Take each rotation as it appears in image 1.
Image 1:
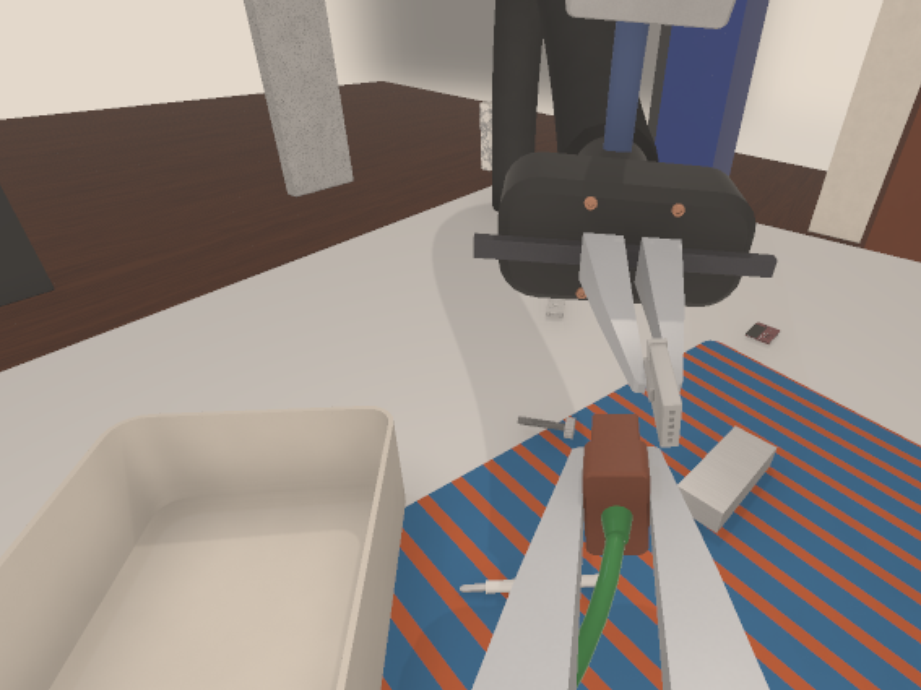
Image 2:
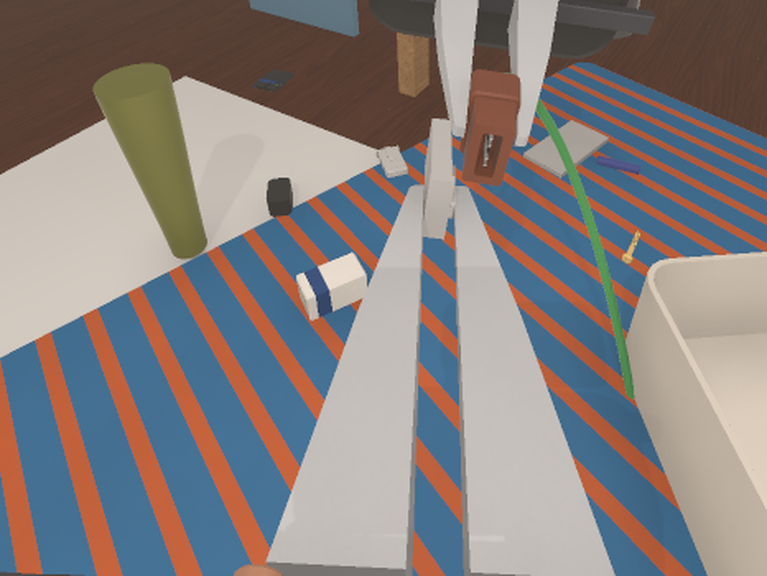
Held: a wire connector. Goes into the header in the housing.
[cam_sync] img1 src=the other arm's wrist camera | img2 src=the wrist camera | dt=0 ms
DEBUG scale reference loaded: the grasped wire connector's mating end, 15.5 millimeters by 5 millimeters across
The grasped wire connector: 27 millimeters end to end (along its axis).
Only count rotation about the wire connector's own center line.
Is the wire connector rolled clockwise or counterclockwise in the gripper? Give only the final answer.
Counterclockwise

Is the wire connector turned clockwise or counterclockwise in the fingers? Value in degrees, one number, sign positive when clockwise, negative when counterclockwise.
-8
